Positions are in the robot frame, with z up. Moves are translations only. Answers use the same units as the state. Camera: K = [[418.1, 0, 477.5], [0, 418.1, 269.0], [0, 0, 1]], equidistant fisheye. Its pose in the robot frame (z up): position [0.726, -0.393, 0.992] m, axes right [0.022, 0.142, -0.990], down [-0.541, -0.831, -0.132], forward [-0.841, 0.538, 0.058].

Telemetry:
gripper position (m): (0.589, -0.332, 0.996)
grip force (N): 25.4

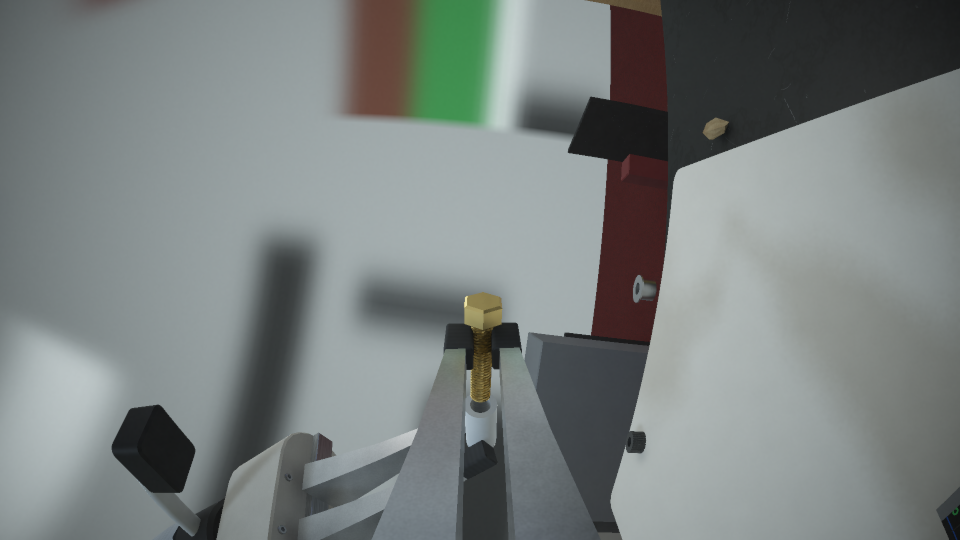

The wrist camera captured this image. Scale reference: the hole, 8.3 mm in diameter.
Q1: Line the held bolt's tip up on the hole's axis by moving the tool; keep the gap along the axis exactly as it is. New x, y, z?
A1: (0.589, -0.332, 0.996)
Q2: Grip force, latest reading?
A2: 25.4 N
